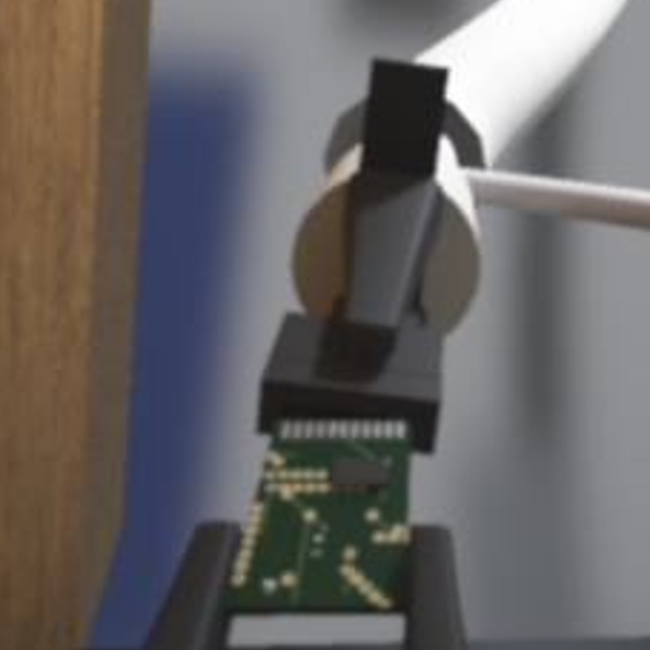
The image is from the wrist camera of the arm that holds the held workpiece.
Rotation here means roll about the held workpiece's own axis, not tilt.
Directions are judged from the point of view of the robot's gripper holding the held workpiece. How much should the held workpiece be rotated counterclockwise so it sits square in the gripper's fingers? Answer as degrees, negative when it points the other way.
0.0

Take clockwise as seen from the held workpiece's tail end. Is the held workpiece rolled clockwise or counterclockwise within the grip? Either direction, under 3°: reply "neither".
neither

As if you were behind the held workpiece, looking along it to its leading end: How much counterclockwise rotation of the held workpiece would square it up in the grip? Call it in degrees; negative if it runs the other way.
0.0
